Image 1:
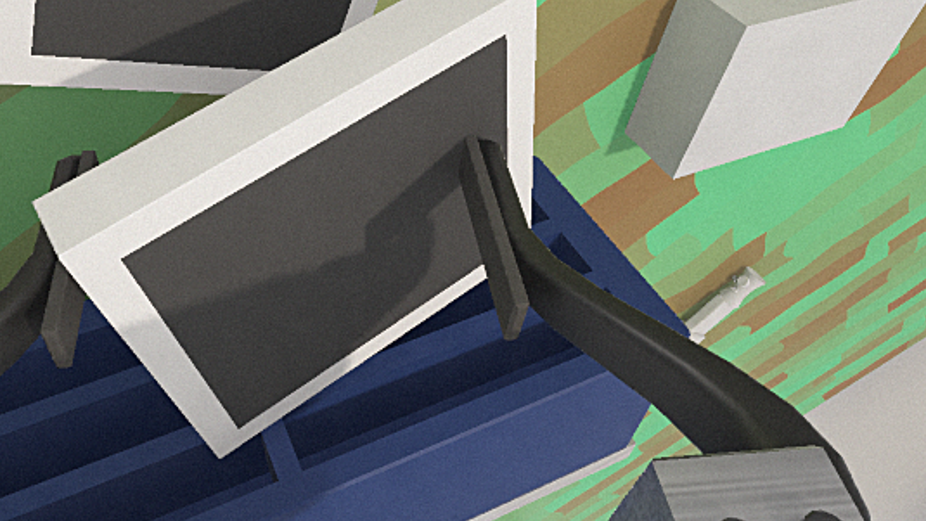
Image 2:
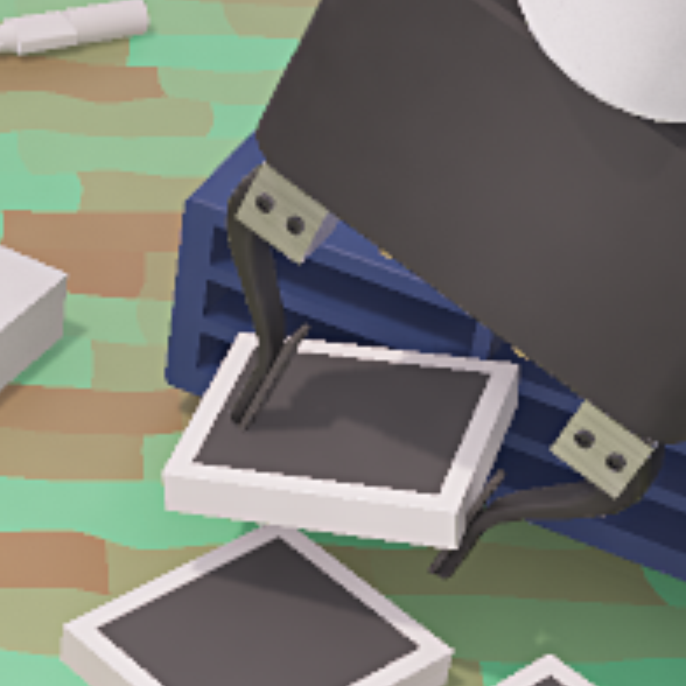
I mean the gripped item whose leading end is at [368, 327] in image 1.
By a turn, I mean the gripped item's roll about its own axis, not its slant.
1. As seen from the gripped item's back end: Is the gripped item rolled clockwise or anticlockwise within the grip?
Anticlockwise

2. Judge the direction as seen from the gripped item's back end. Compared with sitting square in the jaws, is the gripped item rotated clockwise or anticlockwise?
Anticlockwise
